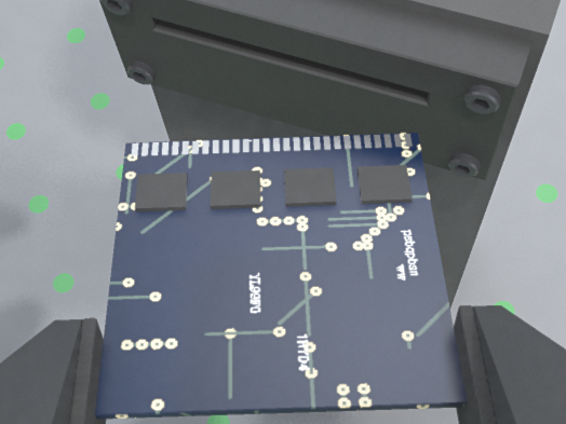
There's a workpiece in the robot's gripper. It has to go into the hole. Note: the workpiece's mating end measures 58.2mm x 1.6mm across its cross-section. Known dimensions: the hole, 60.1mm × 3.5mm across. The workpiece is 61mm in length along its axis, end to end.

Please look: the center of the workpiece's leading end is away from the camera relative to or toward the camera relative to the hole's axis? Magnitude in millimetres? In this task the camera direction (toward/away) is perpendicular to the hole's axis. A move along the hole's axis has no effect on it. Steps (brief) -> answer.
Leading end at [271, 140], hole at [285, 60]
Gap along the axis ≈ 17.4 mm
Pushed straight in, it lands at [301, 71]
Its miss has a component of 3.2 px away from the camera
Scale that way ≈ 2.74 px/mm
Offset = 3.2 / 2.74 = 1.2 mm
Answer: away, 1.2 mm
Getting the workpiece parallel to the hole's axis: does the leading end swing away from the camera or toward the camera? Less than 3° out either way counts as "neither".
toward
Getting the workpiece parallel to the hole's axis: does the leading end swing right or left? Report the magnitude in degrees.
right, 17°
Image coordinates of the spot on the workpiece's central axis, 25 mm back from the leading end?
[274, 235]
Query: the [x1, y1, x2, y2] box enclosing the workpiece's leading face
[130, 132, 413, 147]
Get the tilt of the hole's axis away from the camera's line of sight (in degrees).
57°
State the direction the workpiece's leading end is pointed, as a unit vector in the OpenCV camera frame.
[-0.02, -0.80, 0.60]
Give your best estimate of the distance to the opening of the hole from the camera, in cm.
18.0 cm
